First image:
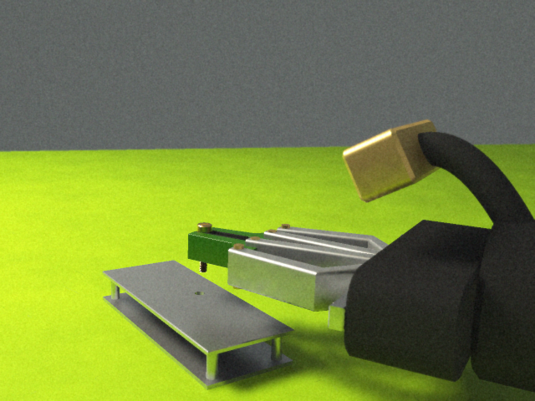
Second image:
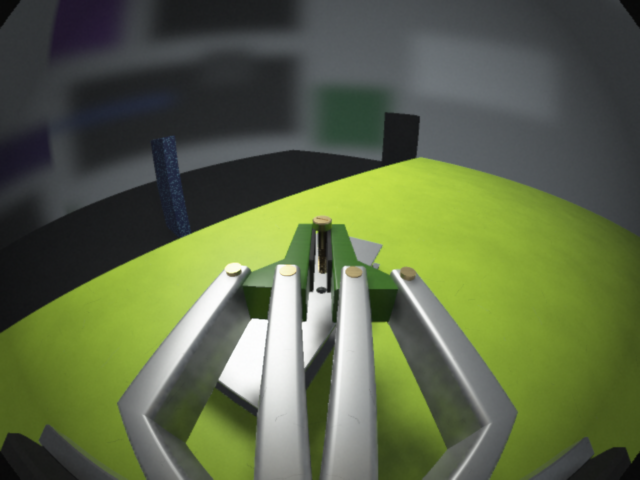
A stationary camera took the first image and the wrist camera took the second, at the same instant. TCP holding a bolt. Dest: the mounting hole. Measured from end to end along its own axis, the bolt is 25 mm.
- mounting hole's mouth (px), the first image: (199, 293)
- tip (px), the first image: (203, 271)
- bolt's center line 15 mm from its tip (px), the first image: (204, 243)
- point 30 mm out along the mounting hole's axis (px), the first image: (200, 237)
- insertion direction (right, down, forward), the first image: [-0.04, 0.98, 0.20]
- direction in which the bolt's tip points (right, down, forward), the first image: [-0.05, 0.97, 0.24]
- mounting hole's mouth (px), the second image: (321, 290)
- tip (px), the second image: (322, 271)
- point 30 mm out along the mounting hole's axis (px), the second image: (322, 233)
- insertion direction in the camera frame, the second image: [-0.01, 0.88, 0.48]
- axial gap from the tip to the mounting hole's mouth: 12.1 mm
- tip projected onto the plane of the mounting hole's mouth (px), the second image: (322, 292)
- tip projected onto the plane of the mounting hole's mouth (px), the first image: (202, 293)
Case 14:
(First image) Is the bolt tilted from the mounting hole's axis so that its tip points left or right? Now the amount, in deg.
left, 1 deg
